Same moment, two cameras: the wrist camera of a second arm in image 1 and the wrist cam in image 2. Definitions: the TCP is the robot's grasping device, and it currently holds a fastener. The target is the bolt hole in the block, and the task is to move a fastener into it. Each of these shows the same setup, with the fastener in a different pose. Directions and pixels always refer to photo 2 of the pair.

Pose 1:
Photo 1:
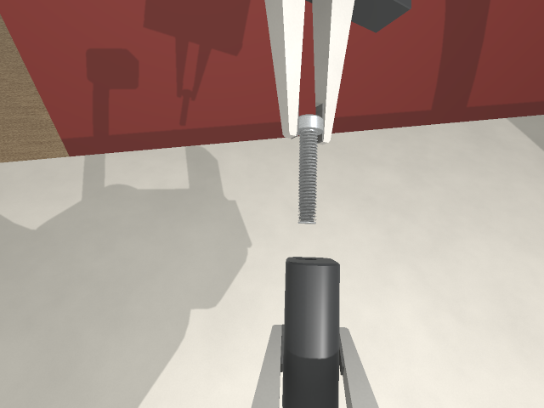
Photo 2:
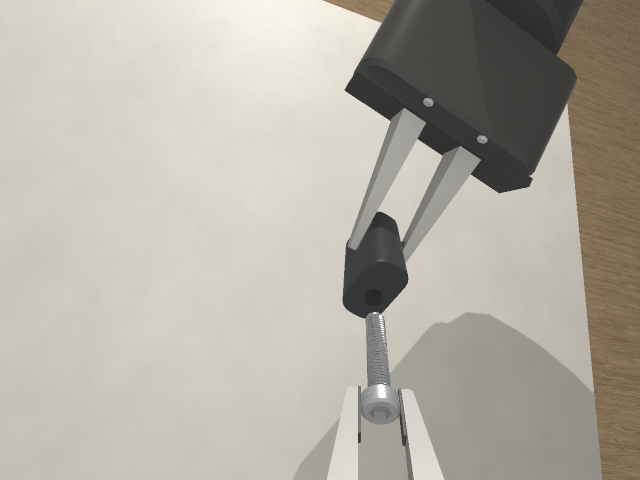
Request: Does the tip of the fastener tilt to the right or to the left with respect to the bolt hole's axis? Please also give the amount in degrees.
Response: 0°
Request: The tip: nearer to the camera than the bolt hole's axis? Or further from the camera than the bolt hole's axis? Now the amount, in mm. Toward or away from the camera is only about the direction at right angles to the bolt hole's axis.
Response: 0.0 mm
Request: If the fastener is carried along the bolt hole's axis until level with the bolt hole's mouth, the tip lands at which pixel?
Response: [373, 298]

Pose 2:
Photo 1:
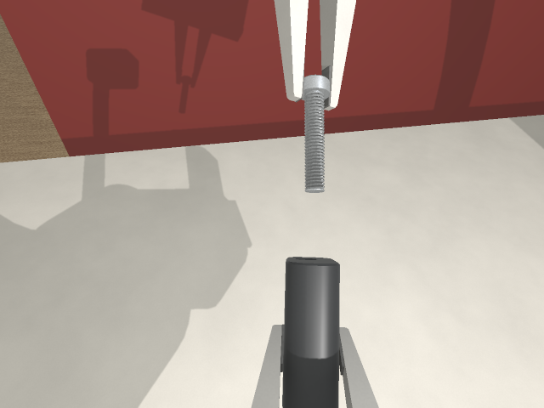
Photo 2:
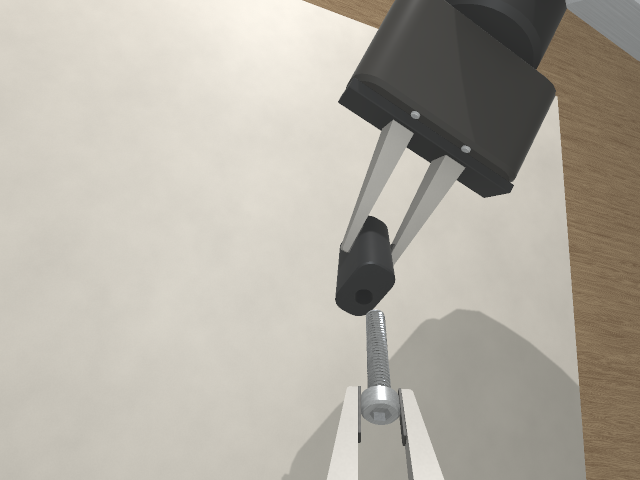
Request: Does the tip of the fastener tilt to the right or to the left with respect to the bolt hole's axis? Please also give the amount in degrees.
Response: 0°
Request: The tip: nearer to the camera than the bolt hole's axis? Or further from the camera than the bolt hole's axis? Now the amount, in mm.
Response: 10.2 mm nearer
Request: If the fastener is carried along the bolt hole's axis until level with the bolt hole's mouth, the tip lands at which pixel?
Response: [373, 279]

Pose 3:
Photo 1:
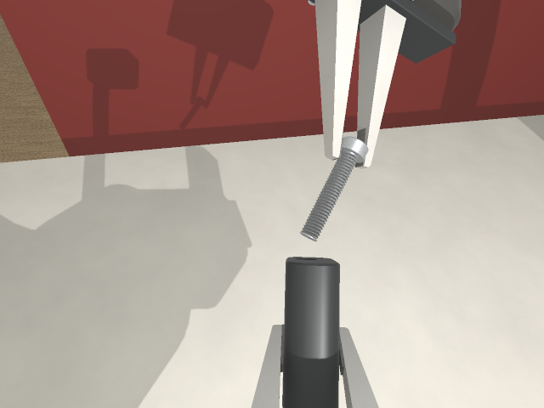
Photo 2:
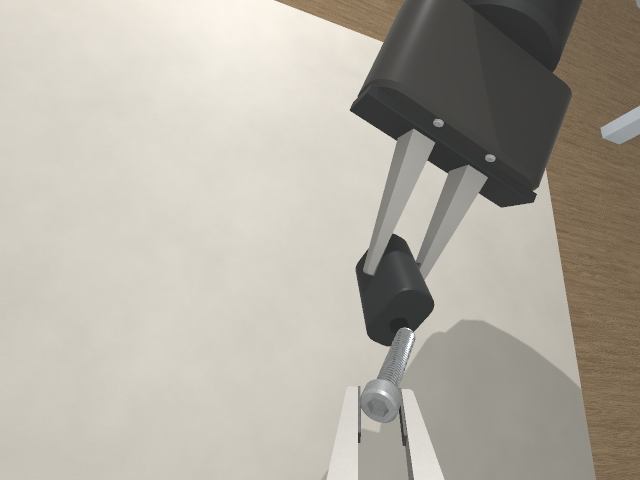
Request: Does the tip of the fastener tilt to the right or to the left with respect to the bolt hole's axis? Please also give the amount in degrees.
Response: 20° right
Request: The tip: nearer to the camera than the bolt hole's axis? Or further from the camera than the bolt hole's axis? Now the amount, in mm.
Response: 2.0 mm nearer
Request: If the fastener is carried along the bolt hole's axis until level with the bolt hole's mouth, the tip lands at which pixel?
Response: [401, 321]

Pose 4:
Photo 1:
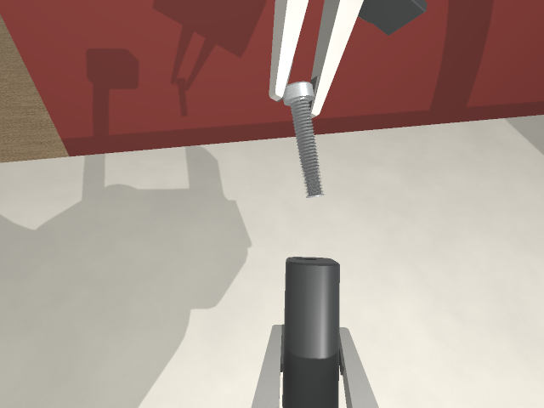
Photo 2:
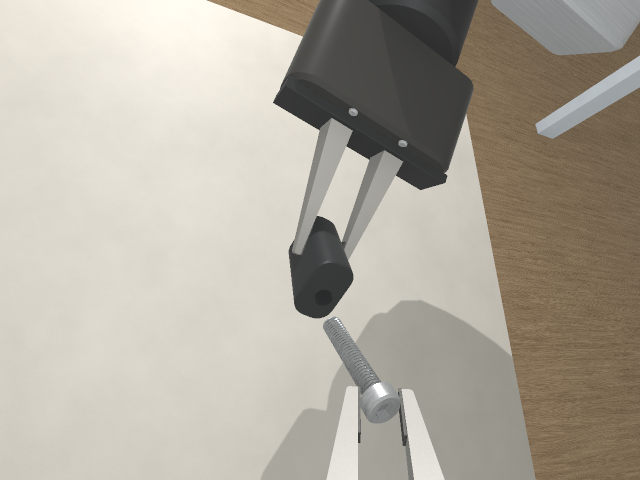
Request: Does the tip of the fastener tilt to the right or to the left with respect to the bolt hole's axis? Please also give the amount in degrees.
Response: 13° left
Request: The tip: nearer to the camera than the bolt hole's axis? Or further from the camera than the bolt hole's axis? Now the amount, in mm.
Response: 5.2 mm nearer
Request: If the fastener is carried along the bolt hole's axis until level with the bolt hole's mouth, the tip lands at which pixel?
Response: [323, 288]
